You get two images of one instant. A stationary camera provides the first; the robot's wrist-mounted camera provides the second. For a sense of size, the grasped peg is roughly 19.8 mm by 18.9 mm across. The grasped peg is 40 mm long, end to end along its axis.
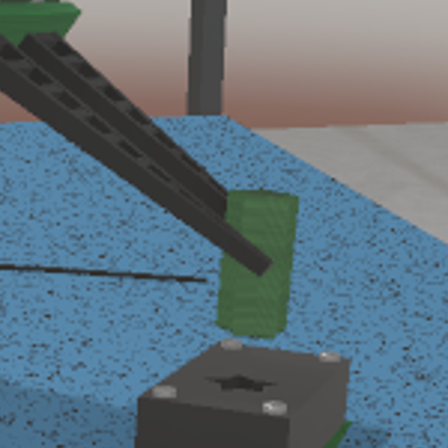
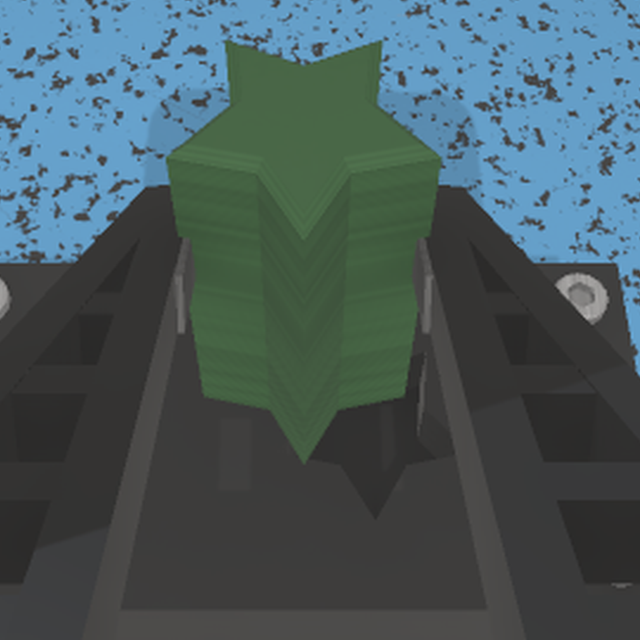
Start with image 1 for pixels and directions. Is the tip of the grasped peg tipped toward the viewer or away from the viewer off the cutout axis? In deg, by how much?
0 degrees

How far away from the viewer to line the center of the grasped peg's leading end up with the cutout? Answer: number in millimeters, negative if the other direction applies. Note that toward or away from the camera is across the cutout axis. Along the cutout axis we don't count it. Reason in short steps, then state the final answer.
Image 1: tip at [251, 333], cutout at [241, 383]
Image 2: tip at [304, 371], cutout at [372, 423]
Let g be the gap along the axis, d the offset away from image 1's camera, and s the offset to the right in image 1
s ≈ 1.5 mm
In image 1 it looks 14.3 mm out along the axis: 0.97 g + 0.23 d = 14.3
In image 2 it looks -7.4 mm across the axis (right is positive): -0.93 d - 0.36 s = -7.4
Solving: g = 13.0 mm, d = 7.4 mm
Answer: -7.4

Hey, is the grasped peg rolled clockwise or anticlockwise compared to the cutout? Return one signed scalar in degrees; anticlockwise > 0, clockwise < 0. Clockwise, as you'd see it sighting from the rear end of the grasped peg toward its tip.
0

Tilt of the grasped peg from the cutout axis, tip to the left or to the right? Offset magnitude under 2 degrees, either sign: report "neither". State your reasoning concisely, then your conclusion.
Tip at [251, 333]
30 mm back along its center line: [261, 228]
If it were straight, that would be at [259, 227]
The difference has a component of 1.7 px to the right
At about 3.63 px/mm, that's 1.7 / 3.63 = 0.5 mm
Its rear end leans asin(0.5 / 30) = 1° that way, so its tip points to the left
Answer: neither
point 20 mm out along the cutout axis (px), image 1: [247, 313]
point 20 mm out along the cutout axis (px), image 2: [382, 336]
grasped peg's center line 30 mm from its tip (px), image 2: [303, 195]
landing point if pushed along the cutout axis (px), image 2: [304, 425]
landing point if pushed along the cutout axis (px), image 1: [247, 378]

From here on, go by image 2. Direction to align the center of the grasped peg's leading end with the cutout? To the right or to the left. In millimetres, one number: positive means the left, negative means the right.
-7.5

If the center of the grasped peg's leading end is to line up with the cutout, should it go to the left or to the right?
right

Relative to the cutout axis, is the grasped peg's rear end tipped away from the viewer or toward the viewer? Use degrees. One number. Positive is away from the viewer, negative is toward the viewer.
1
